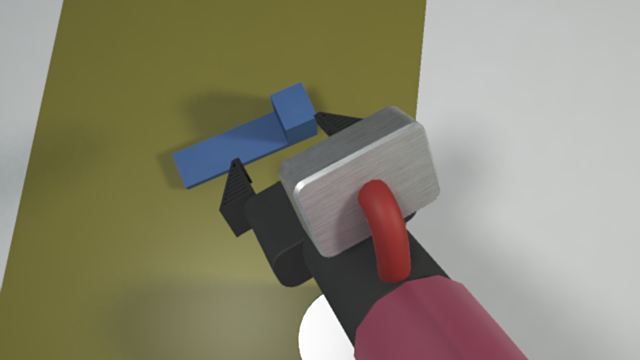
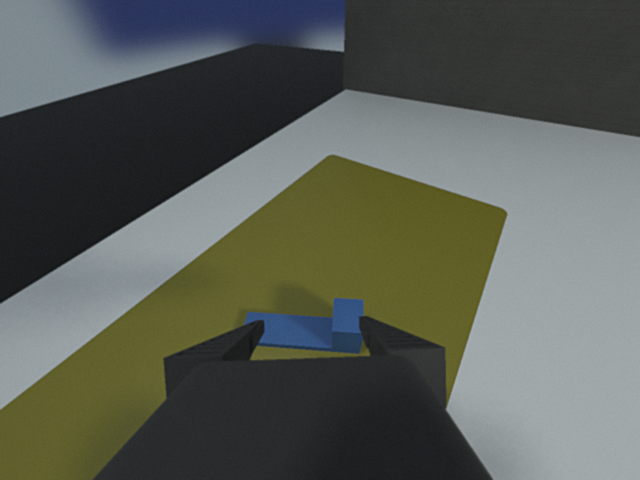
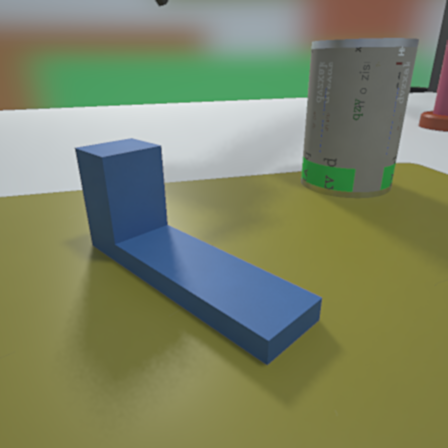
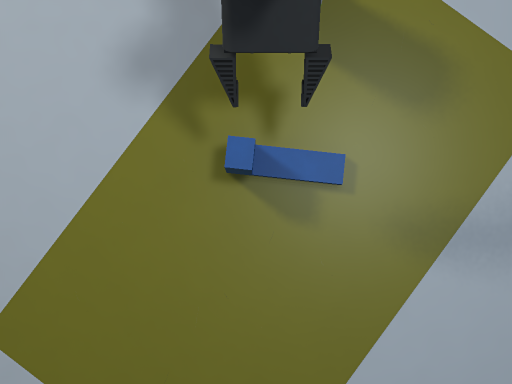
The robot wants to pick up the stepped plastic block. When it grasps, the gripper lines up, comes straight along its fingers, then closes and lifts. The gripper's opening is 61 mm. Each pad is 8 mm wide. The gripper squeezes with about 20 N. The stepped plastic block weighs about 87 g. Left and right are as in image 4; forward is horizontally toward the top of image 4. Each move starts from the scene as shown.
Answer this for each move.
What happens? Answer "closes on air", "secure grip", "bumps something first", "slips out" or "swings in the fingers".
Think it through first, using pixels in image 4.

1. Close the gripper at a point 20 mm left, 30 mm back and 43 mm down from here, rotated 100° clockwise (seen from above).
Open fingertips: (245, 171) and (255, 113)
Their height above the table: 85 mm
Way in: clear.
Between the pads: nothing. They close 34 mm short of it.
Answer: closes on air

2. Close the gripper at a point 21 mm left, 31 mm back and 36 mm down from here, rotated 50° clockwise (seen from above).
Open fingertips: (229, 119) and (267, 164)
Their height above the table: 92 mm
Way in: clear.
Between the pads: nothing. They close 45 mm short of it.
Answer: closes on air

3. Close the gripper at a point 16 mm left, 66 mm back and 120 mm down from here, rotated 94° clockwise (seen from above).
Open fingertips: (252, 210) and (256, 156)
Their height above the table: 7 mm
Way in: a finger hits the stepped plastic block at (264, 153).
Answer: bumps something first
